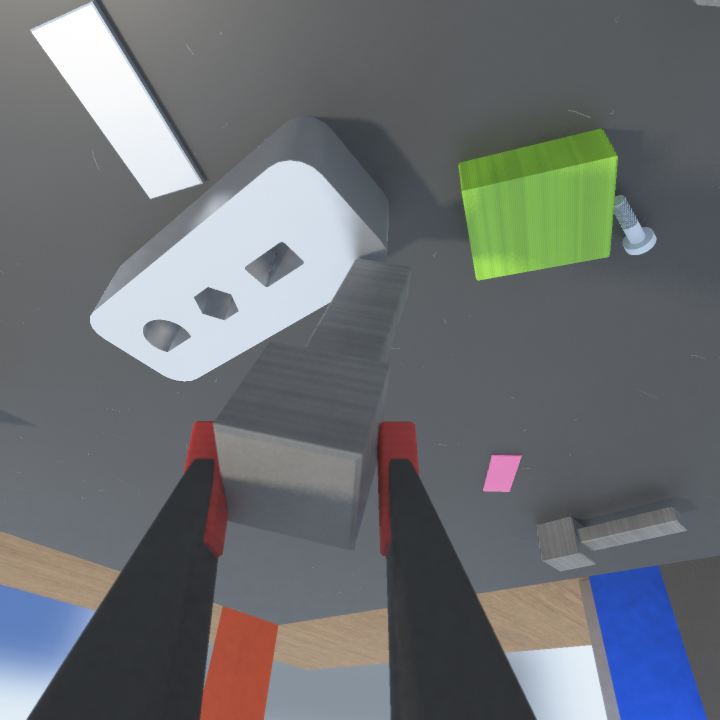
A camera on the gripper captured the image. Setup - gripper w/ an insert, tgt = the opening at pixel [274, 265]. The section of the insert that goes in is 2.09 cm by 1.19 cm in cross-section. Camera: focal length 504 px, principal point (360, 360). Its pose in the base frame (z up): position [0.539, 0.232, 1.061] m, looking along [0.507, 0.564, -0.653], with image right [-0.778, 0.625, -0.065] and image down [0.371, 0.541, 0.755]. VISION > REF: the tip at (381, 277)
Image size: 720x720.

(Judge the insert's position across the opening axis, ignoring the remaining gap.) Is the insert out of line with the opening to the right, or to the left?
right
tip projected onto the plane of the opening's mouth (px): (382, 268)
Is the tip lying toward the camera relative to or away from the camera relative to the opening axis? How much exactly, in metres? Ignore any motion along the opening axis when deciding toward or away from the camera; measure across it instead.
toward, 0.008 m
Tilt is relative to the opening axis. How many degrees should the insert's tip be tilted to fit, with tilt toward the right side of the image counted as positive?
-12°
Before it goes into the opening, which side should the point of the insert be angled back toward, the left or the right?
It should be angled back toward the left.
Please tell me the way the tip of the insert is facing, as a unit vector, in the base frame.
[0.03, 0.29, -0.96]
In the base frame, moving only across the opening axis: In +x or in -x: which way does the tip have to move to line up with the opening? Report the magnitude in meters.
+x, 0.032 m
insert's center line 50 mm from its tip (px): (348, 351)
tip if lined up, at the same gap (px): (271, 273)
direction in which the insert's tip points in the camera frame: [0.22, -0.56, 0.80]
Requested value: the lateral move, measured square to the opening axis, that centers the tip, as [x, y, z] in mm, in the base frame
[32.0, -25.0, 0.0]
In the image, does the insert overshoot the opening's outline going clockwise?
Yes.
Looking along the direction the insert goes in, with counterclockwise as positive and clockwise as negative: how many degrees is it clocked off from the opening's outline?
-40°
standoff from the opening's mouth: 0.005 m
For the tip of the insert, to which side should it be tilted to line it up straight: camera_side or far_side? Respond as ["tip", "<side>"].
["tip", "camera_side"]
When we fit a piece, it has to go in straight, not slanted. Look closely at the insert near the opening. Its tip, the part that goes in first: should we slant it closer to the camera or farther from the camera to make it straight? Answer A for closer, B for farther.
A
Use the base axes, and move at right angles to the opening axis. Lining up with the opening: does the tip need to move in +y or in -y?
-y
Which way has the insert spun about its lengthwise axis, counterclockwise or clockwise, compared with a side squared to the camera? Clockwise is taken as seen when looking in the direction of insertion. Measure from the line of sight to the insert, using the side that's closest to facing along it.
counterclockwise
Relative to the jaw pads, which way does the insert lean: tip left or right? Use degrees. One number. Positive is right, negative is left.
14
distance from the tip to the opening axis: 0.041 m
